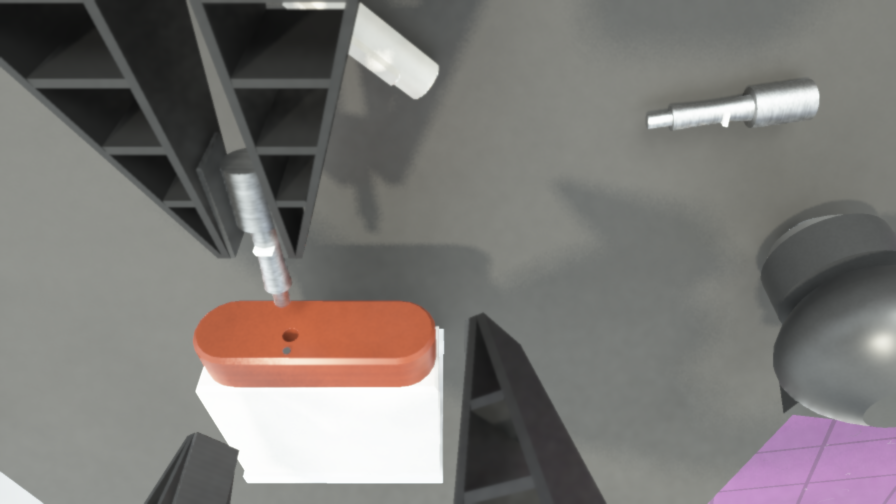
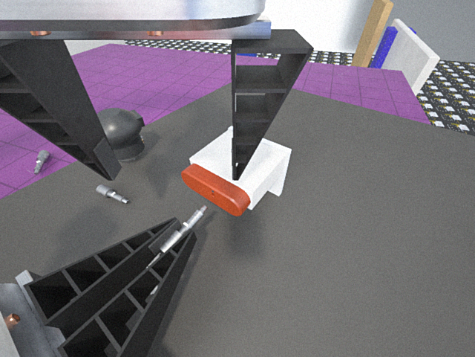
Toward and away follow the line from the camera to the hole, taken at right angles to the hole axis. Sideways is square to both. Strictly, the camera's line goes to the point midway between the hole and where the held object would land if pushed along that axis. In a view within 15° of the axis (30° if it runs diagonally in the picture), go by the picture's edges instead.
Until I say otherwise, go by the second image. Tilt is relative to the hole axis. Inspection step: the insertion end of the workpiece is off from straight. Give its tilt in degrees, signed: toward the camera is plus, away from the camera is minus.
6°

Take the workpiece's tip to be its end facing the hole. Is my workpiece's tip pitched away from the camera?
No.

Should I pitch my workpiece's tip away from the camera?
Yes.

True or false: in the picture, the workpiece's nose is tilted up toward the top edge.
True

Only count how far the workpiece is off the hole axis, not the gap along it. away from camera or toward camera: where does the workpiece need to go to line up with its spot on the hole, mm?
toward camera, 2 mm

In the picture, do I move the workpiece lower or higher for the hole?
Move it higher in the picture.

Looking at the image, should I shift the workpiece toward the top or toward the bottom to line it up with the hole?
Shift it toward the top of the image.
